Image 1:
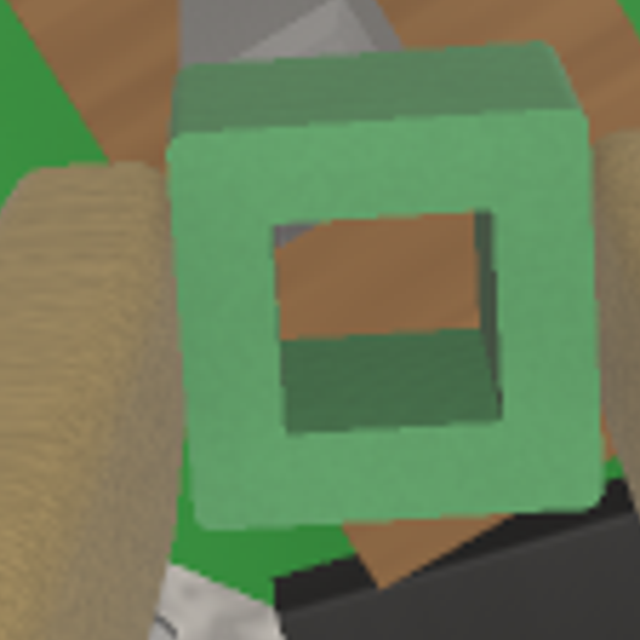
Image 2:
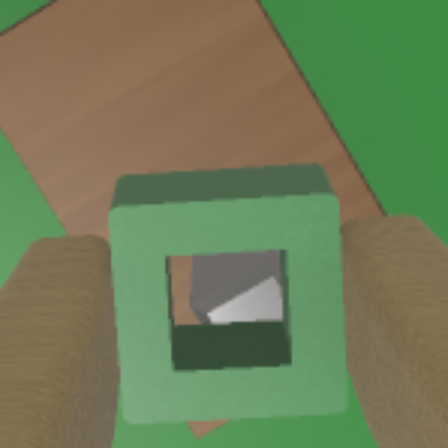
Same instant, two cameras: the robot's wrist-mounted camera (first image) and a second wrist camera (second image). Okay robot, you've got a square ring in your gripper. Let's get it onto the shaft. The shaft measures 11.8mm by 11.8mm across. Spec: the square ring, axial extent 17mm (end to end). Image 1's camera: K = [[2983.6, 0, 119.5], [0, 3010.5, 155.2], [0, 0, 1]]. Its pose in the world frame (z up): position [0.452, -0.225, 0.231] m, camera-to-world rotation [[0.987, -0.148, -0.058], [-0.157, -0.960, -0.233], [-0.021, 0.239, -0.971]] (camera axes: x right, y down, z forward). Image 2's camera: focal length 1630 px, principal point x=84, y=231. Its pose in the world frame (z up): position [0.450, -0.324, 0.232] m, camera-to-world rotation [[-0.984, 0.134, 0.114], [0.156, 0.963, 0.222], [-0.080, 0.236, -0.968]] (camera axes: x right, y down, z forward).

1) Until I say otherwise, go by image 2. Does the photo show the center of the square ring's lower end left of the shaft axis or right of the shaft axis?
Left

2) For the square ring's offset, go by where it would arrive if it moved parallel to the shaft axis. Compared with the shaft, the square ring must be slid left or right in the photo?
Right

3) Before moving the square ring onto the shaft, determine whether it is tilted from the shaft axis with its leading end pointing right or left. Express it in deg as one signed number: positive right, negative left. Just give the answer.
-1

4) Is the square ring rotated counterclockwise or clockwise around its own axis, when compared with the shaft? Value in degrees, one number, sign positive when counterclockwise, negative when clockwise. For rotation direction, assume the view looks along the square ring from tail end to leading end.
-27

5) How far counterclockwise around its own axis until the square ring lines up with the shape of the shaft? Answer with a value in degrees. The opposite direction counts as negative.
+27

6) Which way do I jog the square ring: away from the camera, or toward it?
away

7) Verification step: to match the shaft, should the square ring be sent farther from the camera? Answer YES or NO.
YES
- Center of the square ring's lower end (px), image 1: x=374, y=237
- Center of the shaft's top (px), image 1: x=310, y=128
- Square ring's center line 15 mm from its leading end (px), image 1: x=385, y=311
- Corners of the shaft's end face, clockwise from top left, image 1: x=212, y=105, x=334, y=32, x=407, y=151, x=286, y=223
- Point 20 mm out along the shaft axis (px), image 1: x=324, y=212
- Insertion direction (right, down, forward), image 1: [0.02, -0.24, 0.97]
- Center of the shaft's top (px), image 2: x=259, y=326
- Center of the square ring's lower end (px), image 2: x=225, y=269
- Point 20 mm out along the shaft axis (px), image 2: x=264, y=383
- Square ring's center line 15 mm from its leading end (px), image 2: x=228, y=305
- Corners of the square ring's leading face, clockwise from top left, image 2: x=114, y=175, x=324, y=161, x=333, y=363, x=129, y=374
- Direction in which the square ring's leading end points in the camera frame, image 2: [0.06, -0.22, 0.97]
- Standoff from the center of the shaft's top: 1 mm
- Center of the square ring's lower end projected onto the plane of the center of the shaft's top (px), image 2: x=225, y=268
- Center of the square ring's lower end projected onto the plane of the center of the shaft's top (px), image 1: x=373, y=235
